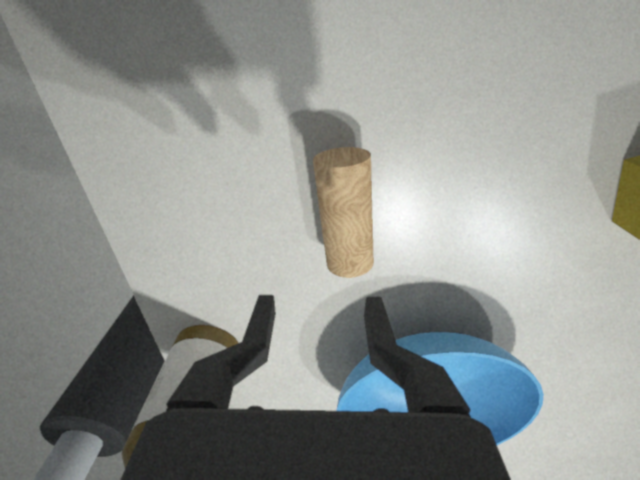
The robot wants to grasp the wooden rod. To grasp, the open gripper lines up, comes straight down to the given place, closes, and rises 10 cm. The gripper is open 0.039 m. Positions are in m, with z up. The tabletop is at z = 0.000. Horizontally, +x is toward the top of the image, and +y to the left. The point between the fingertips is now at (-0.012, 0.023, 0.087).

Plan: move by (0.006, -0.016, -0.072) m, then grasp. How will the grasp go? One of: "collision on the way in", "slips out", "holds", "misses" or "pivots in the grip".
holds
